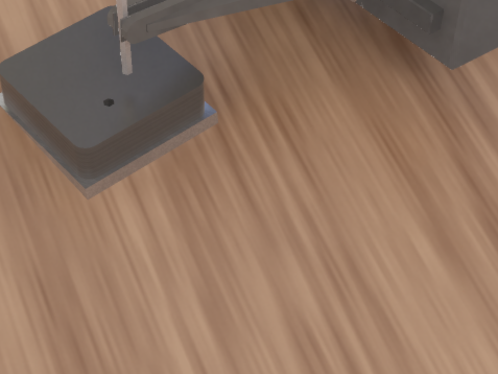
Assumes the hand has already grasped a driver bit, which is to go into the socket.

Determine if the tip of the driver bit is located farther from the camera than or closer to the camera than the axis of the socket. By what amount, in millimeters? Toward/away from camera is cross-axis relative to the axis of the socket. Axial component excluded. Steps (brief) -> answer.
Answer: Tip at (127, 71), socket at (108, 102)
Gap along the axis ≈ 6.9 mm
Pushed straight in, it lands at (128, 86)
Its miss has a component of 14.3 px farther from the camera
Scale that way ≈ 1.97 px/mm
Offset = 14.3 / 1.97 = 7.3 mm
Answer: farther, 7.3 mm
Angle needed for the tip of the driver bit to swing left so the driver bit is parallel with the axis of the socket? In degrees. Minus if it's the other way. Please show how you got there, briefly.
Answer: Tip at (127, 71)
30 mm back along its center line: (121, 4)
If it were straight, that would be at (121, 4)
The difference has a component of 0.0 px left
At about 3.03 px/mm, that's 0.0 / 3.03 = 0.0 mm
Its tail end leans asin(0.0 / 30) = 0° that way
Answer: 0
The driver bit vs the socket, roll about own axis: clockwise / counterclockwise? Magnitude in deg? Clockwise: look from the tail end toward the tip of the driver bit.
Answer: Can't tell exactly from this view: probably between 8° clockwise and 24° counterclockwise. A closer look or another angle would help.
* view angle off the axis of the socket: 46°
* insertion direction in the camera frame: [0.03, 0.64, 0.77]
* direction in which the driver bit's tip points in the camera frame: [0.03, 0.64, 0.77]
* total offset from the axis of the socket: 10.4 mm
